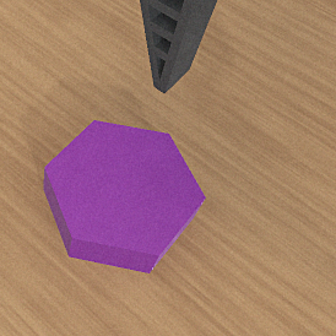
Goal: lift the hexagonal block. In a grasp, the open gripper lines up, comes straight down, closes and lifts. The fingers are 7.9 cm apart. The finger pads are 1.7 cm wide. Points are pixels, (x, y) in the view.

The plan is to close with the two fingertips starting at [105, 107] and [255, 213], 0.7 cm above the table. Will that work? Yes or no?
No
